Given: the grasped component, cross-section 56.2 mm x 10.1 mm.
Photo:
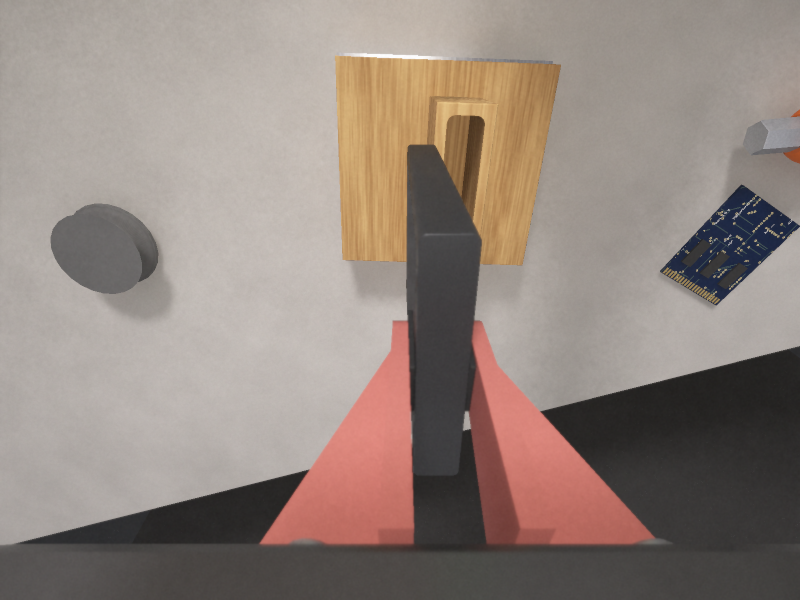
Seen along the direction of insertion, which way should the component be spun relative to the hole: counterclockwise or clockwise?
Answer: It should be spun clockwise.

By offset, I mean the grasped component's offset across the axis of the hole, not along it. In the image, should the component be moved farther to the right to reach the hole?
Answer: Yes

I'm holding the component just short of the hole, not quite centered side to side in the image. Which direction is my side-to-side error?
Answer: Leftward.

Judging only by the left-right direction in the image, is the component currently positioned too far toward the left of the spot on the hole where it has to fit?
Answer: Yes

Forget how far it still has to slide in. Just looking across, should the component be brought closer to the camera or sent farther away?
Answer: closer
